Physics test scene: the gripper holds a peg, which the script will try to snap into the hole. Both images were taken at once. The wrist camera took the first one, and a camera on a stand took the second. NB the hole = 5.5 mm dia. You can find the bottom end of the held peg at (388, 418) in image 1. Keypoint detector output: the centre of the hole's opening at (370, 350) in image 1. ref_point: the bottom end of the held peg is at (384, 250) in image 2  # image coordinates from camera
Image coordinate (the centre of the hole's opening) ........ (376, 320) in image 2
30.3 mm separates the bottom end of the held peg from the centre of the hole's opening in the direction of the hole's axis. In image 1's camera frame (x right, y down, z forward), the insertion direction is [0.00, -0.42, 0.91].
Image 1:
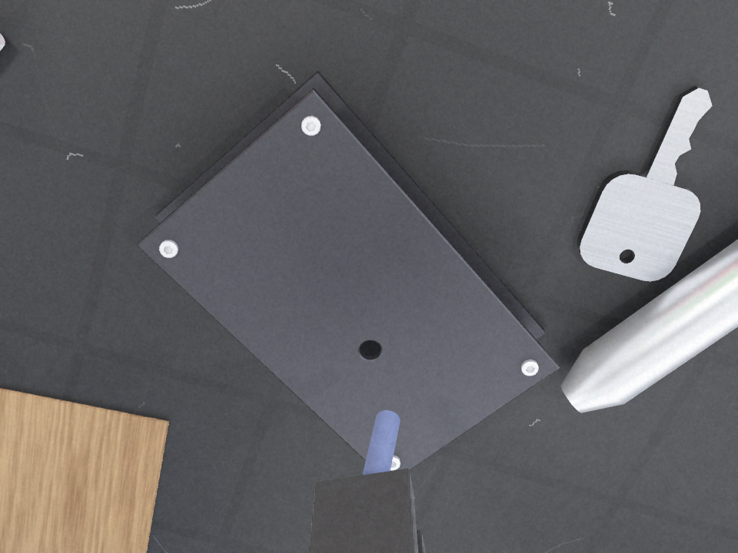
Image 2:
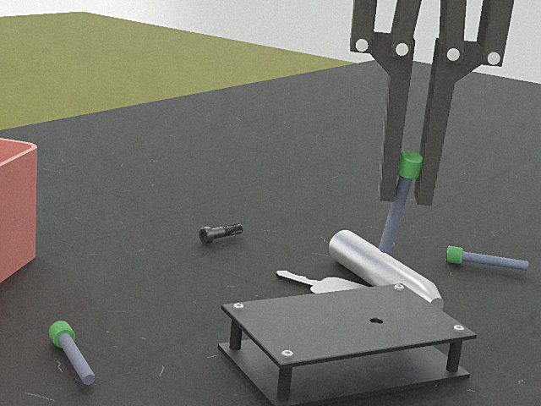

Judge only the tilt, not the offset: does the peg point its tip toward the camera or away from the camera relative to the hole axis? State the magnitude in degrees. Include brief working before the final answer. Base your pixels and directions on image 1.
Tip at (388, 418)
10 mm back along its center line: (381, 451)
If it were straight, that would be at (389, 446)
The difference has a component of 5.6 px away from the camera
At about 4.0 px/mm, that's 5.6 / 4.0 = 1.4 mm
Its back end leans asin(1.4 / 10) = 8° that way, so its tip points toward the camera
=> Toward, 8°

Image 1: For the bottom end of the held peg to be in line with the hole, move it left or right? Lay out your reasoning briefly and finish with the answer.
Tip at (388, 418), hole at (370, 350)
Gap along the axis ≈ 30.3 mm
Pushed straight in, it lands at (385, 347)
Its miss has a component of 15.0 px right
Scale that way ≈ 4.03 px/mm
Offset = 15.0 / 4.03 = 3.7 mm
=> Left

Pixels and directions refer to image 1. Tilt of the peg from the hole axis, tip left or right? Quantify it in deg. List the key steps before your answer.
Tip at (388, 418)
10 mm back along its center line: (381, 451)
If it were straight, that would be at (389, 446)
The difference has a component of 8.5 px left
At about 4.9 px/mm, that's 8.5 / 4.9 = 1.7 mm
Its back end leans asin(1.7 / 10) = 10° that way, so its tip points right
=> Right, 10°

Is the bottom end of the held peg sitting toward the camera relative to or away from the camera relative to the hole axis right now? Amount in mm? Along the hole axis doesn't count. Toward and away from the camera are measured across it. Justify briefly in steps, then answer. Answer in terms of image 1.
Image 1: tip at (388, 418), hole at (370, 350)
Image 2: tip at (384, 250), hole at (376, 320)
Let g be the gap along the axis, d the offset away from image 1's camera, and s the offset to the right in image 1
s ≈ 3.7 mm
In image 1 it looks 14.4 mm out along the axis: 0.5 g + 0.86 d - 0.02 s = 14.4
In image 2 it looks 29.2 mm out along the axis: 0.91 g - 0.02 d + 0.41 s = 29.2
Solving: g = 30.4 mm, d = -0.8 mm
=> Toward, 0.8 mm
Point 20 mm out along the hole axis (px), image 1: (370, 395)
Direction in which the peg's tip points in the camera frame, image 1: [0.17, -0.54, 0.82]
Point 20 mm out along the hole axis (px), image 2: (382, 276)
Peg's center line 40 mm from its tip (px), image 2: (409, 166)
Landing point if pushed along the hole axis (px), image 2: (375, 316)

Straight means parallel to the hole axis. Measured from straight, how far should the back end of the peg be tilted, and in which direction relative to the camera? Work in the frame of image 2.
11°, away from the camera

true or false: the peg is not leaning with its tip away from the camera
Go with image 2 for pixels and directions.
false
